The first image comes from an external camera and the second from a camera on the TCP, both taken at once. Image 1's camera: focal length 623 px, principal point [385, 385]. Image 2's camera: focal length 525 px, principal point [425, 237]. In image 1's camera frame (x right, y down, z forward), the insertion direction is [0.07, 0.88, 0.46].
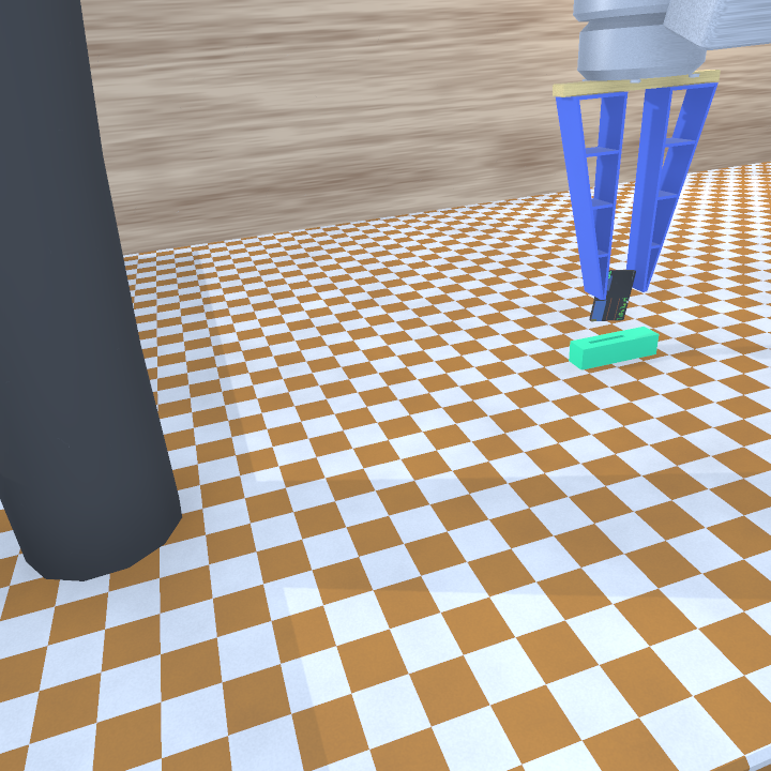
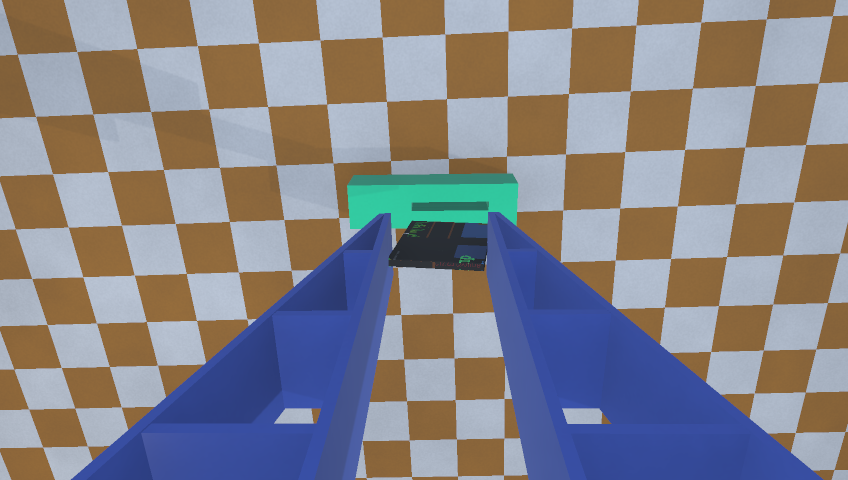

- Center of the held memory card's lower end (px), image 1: [606, 320]
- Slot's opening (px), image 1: [606, 339]
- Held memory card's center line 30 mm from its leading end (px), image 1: [618, 273]
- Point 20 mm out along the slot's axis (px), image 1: [610, 309]
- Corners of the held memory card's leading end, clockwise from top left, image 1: [588, 320], [621, 319], [623, 320], [590, 321]
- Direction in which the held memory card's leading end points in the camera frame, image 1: [-0.08, 0.89, 0.44]
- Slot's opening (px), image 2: [450, 206]
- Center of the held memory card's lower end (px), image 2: [451, 225]
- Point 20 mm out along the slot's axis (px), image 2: [451, 226]
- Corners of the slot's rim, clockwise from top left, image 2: [411, 202], [488, 201], [488, 210], [411, 211]
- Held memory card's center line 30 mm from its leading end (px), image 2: [436, 262]
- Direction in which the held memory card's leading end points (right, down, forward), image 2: [0.17, -0.33, 0.93]
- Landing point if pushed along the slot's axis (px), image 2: [450, 213]
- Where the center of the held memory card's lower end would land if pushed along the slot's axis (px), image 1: [604, 337]

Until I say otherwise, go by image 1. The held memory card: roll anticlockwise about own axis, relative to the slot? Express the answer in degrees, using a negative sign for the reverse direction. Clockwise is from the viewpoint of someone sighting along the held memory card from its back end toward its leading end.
0.0

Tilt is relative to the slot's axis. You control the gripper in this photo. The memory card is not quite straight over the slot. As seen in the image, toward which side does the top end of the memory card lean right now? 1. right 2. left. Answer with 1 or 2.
1

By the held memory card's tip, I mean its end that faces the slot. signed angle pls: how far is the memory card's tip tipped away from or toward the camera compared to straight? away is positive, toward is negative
-4.2°

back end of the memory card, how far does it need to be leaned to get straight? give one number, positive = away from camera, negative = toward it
-4.2°

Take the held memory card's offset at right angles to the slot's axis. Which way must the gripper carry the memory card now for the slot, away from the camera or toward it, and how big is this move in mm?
Toward the camera, 1.9 mm.
